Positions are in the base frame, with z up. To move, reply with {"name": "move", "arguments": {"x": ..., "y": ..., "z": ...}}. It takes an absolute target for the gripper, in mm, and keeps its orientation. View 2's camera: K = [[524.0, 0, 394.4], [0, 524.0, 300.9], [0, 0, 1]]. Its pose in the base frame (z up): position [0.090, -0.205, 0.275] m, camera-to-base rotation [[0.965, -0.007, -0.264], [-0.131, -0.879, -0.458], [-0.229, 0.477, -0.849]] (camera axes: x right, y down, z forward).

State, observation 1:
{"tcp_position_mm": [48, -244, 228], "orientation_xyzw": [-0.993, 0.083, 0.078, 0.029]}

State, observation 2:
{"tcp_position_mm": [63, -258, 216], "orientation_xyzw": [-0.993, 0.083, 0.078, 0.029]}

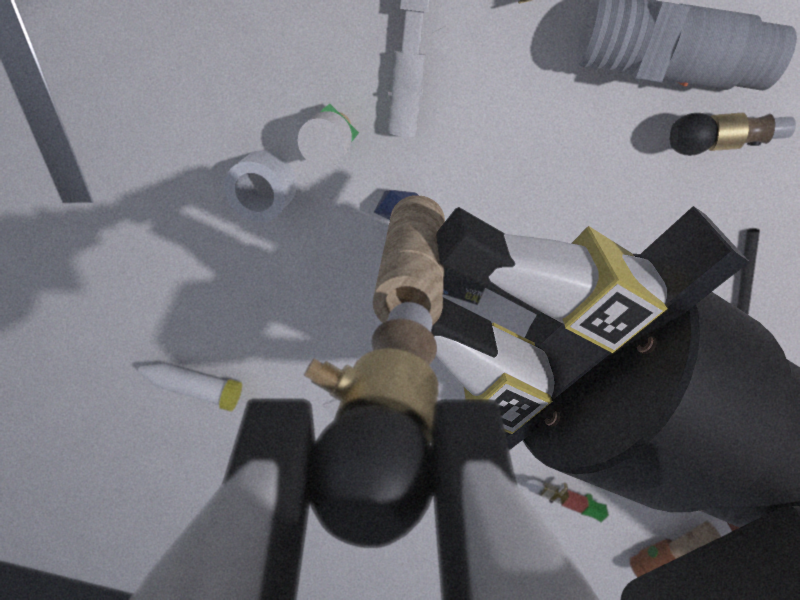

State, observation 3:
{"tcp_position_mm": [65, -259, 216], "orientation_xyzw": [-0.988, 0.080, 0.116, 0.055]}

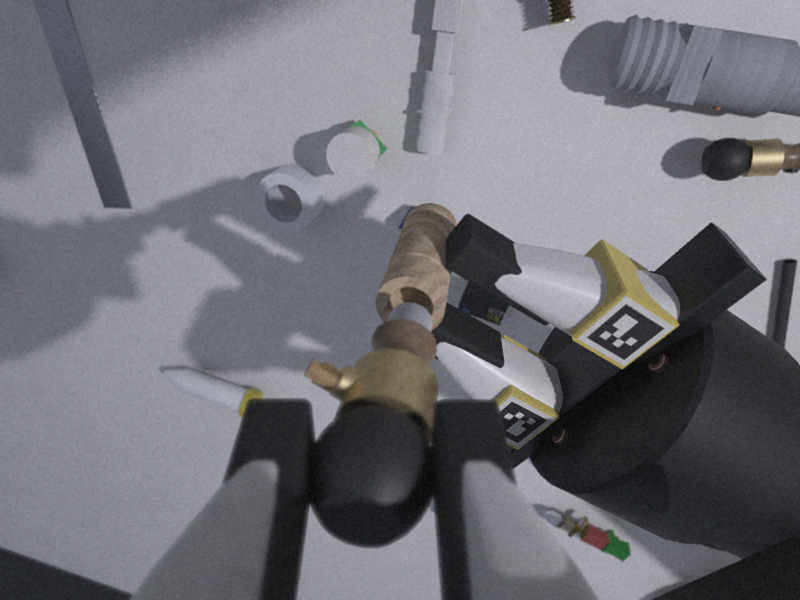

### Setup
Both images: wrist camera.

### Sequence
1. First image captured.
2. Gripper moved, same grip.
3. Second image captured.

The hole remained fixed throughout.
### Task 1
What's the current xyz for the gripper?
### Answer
[65, -259, 216]
